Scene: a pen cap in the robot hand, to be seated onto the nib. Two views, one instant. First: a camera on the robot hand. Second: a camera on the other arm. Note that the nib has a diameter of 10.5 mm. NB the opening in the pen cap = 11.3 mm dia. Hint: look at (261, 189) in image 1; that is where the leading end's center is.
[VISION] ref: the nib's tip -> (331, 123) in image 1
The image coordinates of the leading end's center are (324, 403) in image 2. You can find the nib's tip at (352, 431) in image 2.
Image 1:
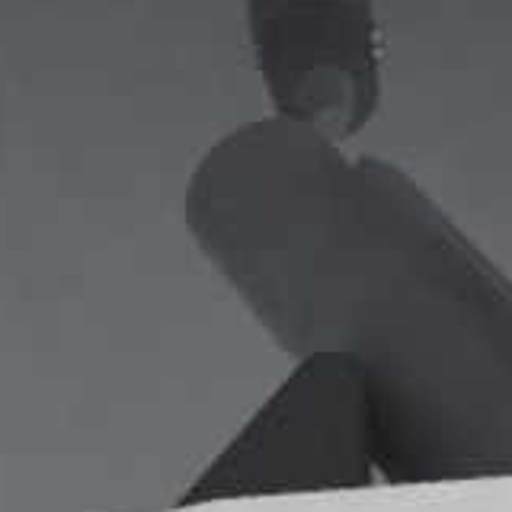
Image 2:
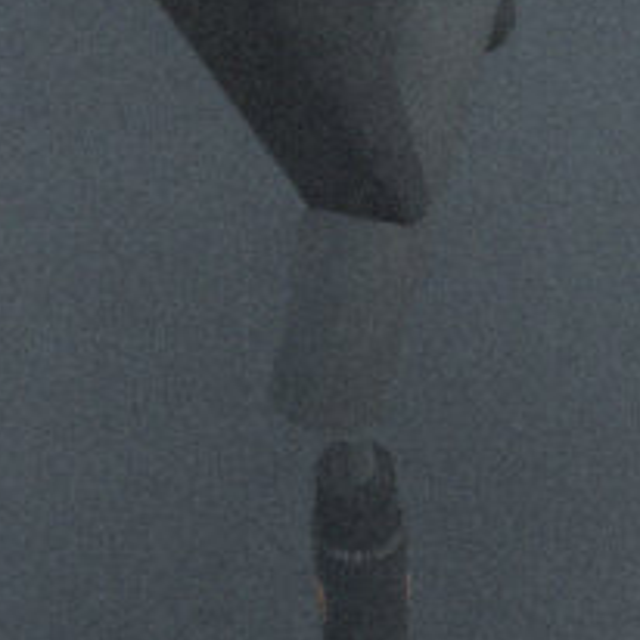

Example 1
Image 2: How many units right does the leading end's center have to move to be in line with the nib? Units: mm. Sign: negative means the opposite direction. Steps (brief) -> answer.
Leading end at (324, 403), nib at (352, 431)
Gap along the axis ≈ 12.7 mm
Pushed straight on, it lands at (329, 472)
Its miss has a component of 25.5 px left
Scale that way ≈ 8.51 px/mm
Offset = 25.5 / 8.51 = 3.0 mm
Answer: 3.0
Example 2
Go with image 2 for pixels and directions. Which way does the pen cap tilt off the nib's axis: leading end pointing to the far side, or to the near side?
Near side
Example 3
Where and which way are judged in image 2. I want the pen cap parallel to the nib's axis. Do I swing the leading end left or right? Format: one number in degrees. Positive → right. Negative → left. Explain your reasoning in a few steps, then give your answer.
Leading end at (324, 403)
30 mm back along its center line: (385, 172)
If it were straight, that would be at (310, 216)
The difference has a component of 79.0 px right
At about 9.67 px/mm, that's 79.0 / 9.67 = 8.2 mm
Its rear end leans asin(8.2 / 30) = 16° that way, so its leading end points left
Answer: 16
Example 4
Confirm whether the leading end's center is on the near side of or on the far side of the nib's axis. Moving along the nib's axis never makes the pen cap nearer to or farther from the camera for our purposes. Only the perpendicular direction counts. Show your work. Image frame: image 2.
Image 2: leading end at (324, 403), nib at (352, 431)
Image 1: leading end at (261, 189), nib at (331, 123)
Let g be the gap along the axis, d the offset away from image 2's camera, and s the offset to the right in image 2
s ≈ -3.0 mm
In image 2 it looks 3.4 mm out along the axis: 0.63 g + 0.78 d + 0.01 s = 3.4
In image 1 it looks -6.6 mm across the axis (right is positive): 0.95 d + 0.31 s = -6.6
Solving: g = 12.8 mm, d = -6.0 mm
Answer: Near side
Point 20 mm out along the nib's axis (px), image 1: (351, 224)
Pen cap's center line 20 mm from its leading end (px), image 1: (374, 318)
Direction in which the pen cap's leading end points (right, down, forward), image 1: [-0.50, -0.45, 0.74]
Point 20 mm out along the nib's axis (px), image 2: (345, 319)
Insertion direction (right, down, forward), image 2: [-0.05, 0.61, 0.79]
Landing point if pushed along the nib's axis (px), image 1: (254, 127)
